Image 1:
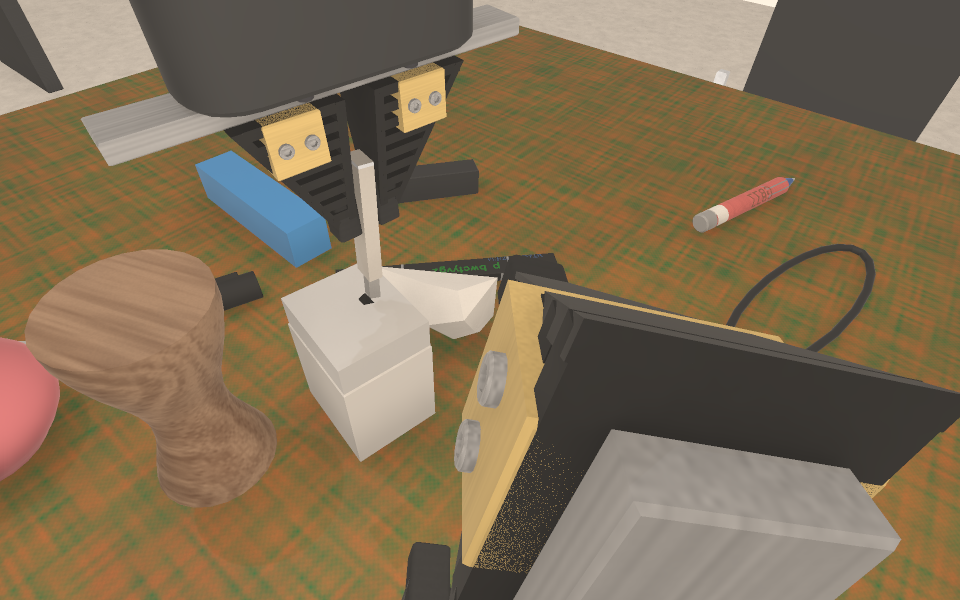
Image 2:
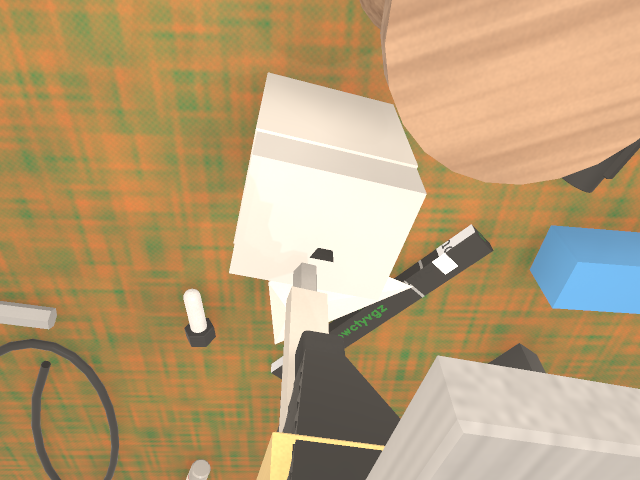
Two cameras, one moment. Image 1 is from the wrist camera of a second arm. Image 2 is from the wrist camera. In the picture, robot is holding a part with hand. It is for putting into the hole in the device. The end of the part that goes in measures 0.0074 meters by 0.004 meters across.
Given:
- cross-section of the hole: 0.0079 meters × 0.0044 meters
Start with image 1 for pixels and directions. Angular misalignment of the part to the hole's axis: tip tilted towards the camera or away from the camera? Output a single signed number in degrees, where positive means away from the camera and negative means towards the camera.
-1
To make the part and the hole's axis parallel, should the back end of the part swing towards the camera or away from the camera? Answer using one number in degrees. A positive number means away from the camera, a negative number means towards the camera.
-1
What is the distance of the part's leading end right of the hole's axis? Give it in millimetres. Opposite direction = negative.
3.2
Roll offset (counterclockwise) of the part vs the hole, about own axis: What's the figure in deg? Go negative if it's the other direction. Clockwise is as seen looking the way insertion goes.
-3
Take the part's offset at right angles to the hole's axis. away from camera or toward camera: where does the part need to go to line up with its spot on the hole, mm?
away from camera, 3.9 mm
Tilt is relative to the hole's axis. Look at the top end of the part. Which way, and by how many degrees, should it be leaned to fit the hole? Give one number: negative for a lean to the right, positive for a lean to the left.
+2°
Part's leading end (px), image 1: (372,293)
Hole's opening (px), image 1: (365,299)
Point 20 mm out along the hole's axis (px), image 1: (359,265)
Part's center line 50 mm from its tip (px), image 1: (362,191)
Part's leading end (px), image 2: (307,268)
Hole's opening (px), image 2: (323,254)
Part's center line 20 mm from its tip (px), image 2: (306,319)
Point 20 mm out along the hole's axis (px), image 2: (325,299)
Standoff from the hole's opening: 6.6 mm
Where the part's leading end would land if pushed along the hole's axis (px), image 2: (307,254)
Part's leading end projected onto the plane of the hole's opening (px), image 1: (373,304)
